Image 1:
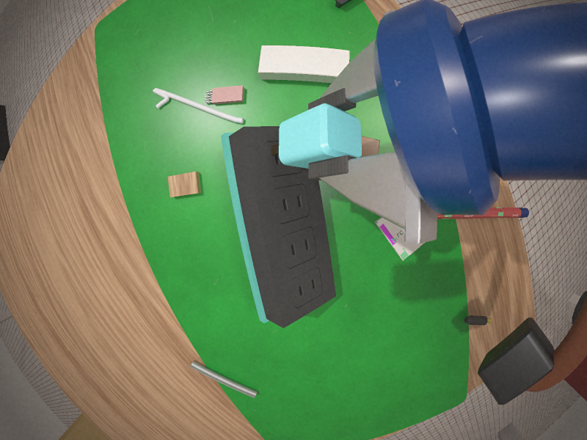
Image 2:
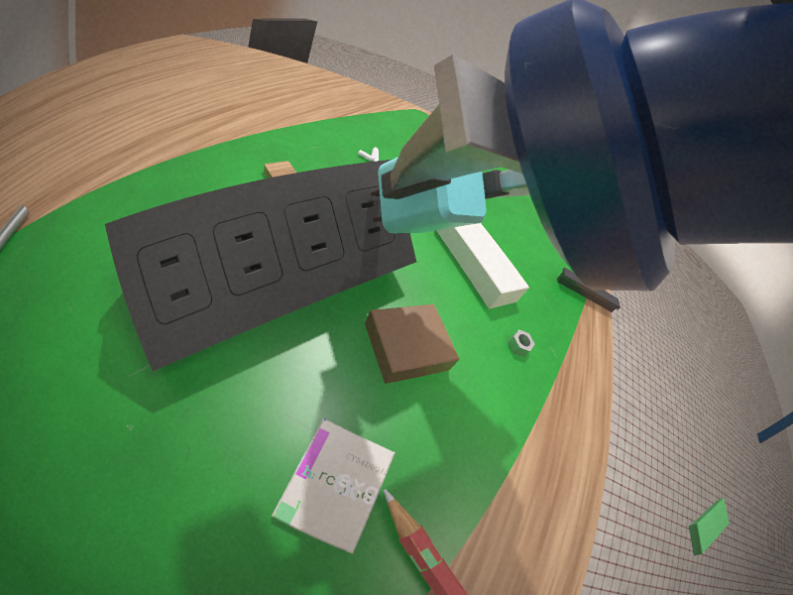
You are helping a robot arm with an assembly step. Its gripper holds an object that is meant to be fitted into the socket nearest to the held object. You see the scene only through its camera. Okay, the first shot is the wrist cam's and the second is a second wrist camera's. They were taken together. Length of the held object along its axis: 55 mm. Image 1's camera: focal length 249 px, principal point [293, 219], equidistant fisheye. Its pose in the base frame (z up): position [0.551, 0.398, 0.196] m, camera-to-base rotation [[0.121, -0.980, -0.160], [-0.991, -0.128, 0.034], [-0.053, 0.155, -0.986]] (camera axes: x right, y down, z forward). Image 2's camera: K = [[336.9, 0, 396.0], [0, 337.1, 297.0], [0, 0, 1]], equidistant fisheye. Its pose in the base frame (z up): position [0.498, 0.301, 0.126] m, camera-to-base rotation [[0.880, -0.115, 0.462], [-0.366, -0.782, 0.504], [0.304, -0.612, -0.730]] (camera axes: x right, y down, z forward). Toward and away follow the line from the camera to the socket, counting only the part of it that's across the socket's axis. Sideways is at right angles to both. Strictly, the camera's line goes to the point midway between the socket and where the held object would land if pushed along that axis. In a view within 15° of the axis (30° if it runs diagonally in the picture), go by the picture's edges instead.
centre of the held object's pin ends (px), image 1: [279, 152]
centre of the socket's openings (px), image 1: [284, 157]
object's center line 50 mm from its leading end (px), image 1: [337, 134]
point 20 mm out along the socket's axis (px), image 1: [304, 151]
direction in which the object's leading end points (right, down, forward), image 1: [-0.62, -0.02, 0.79]
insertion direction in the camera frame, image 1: [-0.64, 0.00, 0.77]
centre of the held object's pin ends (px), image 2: [376, 207]
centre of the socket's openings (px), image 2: [371, 217]
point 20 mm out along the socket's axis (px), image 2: [398, 211]
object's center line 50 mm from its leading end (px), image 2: [454, 183]
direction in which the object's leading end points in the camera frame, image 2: [-0.62, -0.02, 0.79]
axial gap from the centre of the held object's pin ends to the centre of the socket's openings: 1.5 mm
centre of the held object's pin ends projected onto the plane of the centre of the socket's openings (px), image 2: [375, 207]
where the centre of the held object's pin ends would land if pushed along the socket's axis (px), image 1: [278, 152]
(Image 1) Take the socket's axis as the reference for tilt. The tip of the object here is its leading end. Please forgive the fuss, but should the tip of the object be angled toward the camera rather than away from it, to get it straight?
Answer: Yes
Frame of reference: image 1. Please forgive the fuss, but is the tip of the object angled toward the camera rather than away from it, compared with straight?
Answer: No
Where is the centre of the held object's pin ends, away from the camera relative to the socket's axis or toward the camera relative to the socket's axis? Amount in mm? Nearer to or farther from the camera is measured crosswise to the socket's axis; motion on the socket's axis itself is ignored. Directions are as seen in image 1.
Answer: toward, 3.5 mm
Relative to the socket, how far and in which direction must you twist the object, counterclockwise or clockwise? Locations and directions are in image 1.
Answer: Twist it 13° counterclockwise.
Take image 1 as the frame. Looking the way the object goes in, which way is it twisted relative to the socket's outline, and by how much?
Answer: Clockwise, 13°
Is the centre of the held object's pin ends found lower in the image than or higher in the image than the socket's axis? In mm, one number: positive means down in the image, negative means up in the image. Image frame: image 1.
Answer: -4.4
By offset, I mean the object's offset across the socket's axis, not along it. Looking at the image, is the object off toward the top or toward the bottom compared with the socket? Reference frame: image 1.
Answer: It's off toward the top of the image.
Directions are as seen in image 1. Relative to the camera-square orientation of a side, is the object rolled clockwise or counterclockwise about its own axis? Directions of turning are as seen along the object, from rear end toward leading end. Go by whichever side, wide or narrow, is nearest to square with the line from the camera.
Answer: clockwise
